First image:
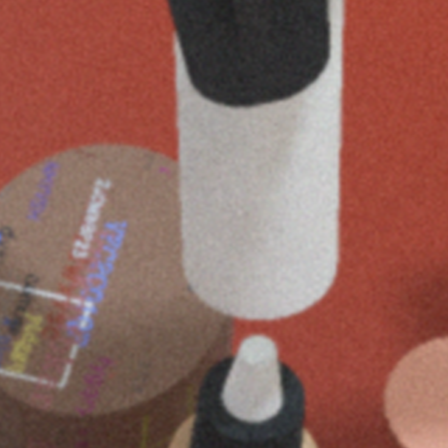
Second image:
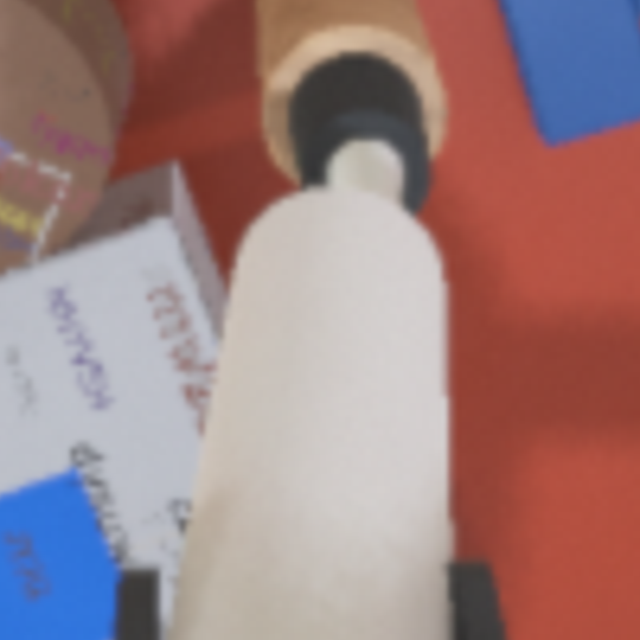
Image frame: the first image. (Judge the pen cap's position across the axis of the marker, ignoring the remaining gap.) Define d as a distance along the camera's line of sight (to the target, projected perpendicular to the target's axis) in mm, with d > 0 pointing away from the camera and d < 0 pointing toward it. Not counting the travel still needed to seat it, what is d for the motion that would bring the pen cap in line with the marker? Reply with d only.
-3.9

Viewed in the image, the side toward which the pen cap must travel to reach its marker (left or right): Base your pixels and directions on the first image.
Right

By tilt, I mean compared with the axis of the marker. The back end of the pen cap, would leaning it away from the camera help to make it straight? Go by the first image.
No

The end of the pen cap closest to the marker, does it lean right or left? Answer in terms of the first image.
It leans right.
